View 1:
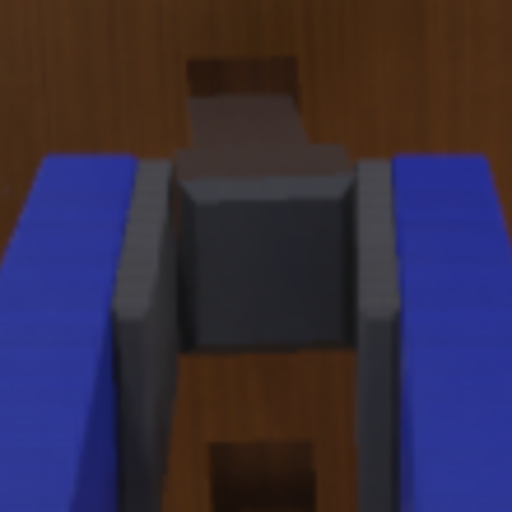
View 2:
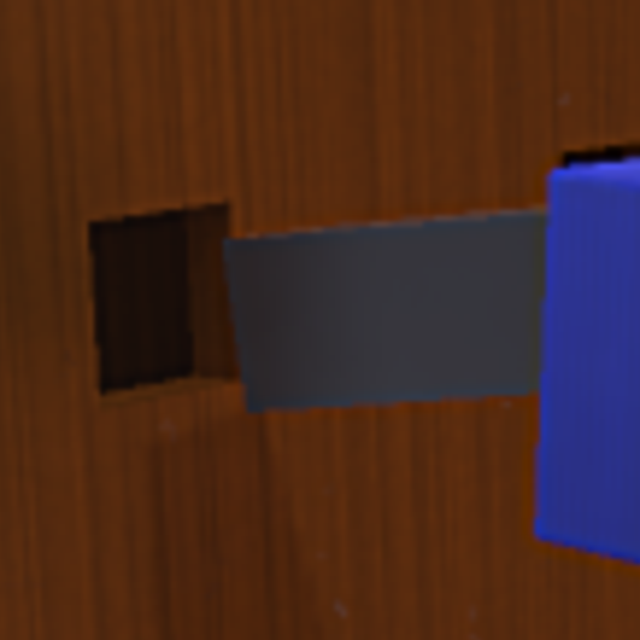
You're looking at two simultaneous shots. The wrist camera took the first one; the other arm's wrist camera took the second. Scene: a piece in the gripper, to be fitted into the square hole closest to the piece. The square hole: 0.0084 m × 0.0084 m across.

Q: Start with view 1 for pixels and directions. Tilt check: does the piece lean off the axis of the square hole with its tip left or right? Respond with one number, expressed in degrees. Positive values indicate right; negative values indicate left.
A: -5
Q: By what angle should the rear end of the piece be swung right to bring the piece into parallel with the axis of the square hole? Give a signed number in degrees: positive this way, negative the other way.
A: -5
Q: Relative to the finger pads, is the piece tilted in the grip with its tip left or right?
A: Left
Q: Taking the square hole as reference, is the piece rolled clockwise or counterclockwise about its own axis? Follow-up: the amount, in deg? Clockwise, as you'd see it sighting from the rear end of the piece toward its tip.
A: Clockwise, 2 deg
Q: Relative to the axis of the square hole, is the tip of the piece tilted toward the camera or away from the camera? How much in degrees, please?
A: Away, 9 deg
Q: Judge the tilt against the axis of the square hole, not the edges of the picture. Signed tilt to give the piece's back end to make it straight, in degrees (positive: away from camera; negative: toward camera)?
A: +9°
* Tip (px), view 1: (239, 147)
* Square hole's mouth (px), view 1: (244, 110)
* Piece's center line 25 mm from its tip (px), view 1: (264, 249)
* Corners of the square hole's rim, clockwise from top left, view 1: (186, 59), (297, 56), (302, 161), (191, 164)
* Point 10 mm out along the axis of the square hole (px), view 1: (237, 163)
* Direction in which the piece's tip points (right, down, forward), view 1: [-0.08, -0.04, 1.00]
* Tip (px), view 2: (289, 317)
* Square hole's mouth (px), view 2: (166, 304)
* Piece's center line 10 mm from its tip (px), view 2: (482, 302)
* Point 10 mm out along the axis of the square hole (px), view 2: (337, 324)
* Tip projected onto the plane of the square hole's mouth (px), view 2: (166, 303)
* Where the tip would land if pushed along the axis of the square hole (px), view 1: (244, 110)
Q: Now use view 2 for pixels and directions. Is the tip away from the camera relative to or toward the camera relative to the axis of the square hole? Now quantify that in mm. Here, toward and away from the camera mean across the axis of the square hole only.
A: 0.0 mm
